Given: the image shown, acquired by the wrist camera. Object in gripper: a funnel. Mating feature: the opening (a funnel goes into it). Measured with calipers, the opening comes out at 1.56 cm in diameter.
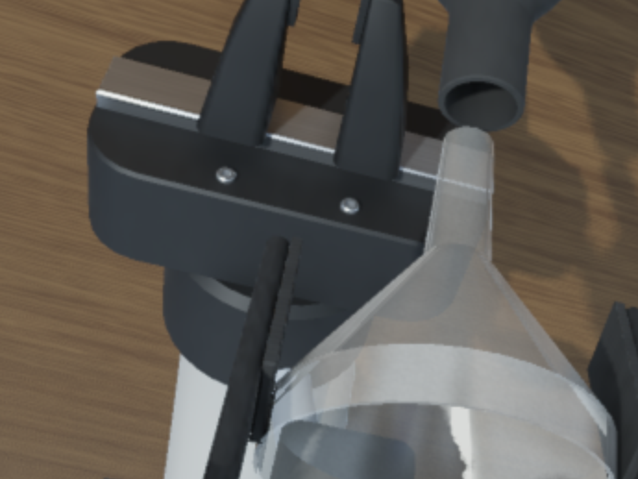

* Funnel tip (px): [468, 144]
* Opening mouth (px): [480, 105]
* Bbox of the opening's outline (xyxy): [444, 81, 517, 129]
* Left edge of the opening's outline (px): [444, 101]
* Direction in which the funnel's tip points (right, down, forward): [0.08, -0.83, 0.54]
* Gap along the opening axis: 3 mm
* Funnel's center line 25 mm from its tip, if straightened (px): [456, 241]
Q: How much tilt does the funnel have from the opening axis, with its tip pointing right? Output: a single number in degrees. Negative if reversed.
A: -1
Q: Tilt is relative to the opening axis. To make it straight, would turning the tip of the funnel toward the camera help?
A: Yes
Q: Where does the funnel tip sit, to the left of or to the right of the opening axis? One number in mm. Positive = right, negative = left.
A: -2
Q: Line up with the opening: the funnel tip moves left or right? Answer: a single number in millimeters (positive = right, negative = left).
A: +2
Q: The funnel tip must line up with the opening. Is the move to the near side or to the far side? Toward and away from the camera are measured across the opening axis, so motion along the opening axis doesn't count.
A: Near side
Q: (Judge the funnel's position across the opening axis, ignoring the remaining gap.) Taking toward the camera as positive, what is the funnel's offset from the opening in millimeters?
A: -9 mm
